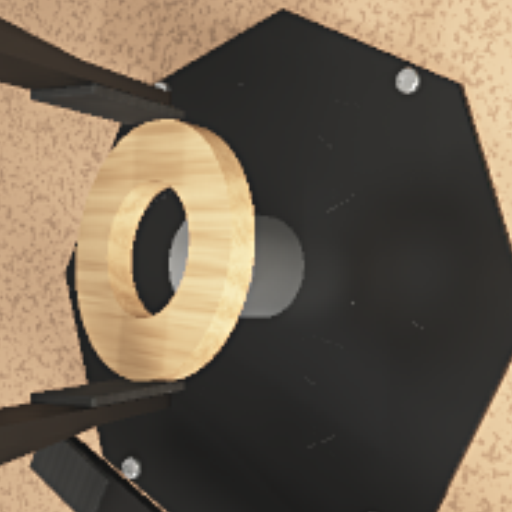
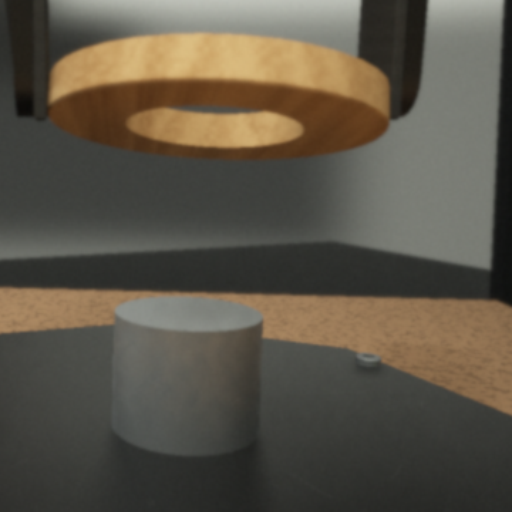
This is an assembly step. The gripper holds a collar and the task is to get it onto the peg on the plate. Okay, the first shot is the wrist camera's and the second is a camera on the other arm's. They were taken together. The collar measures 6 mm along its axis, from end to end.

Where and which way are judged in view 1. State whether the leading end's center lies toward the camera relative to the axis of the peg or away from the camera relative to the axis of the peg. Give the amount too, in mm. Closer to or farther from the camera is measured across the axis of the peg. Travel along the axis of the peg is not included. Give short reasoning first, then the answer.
View 1: leading end at [170, 252], peg at [210, 262]
View 2: leading end at [213, 128], peg at [188, 312]
Let g be the gap along the axis, d the offset away from view 1's camera, and s the offset downward in view 1
s ≈ -1.5 mm
In view 1 it looks 7.7 mm out along the axis: 0.65 g + 0.76 d = 7.7
In view 2 it looks 26.9 mm out along the axis: 0.97 g + 0.23 d - 0.02 s = 26.9
Solving: g = 31.7 mm, d = -17.0 mm
Answer: toward, 17.0 mm
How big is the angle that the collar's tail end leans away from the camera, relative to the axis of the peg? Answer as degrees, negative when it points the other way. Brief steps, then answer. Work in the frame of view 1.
If it were straight, the collar would be seen about 43° from end-on
It's seen about 54° from end-on
Its tail end leans 54 - 43 = 11° away from the camera, so its leading end points toward the camera
Answer: 11
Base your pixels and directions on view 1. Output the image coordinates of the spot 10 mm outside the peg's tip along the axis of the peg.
[181, 260]
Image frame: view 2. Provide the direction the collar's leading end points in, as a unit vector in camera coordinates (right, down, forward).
[-0.06, 0.98, -0.16]
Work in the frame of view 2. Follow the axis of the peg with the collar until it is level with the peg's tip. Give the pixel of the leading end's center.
[206, 338]
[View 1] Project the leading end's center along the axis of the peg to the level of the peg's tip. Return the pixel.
[268, 261]
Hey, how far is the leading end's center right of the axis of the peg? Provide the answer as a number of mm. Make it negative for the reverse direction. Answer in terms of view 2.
3.1
